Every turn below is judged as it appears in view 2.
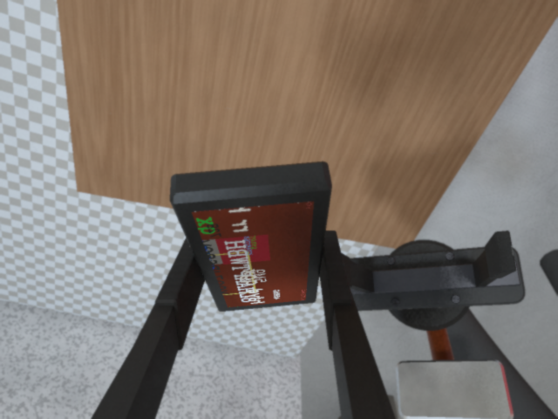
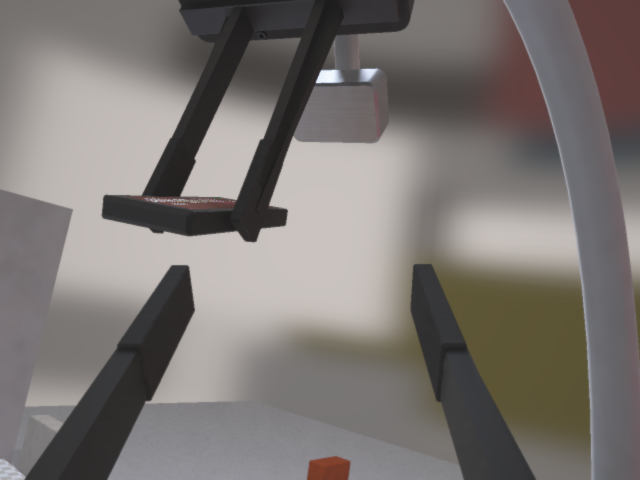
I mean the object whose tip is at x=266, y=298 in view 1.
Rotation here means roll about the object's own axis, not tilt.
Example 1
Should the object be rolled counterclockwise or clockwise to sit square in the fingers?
Counterclockwise

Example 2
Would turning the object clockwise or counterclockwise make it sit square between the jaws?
Counterclockwise
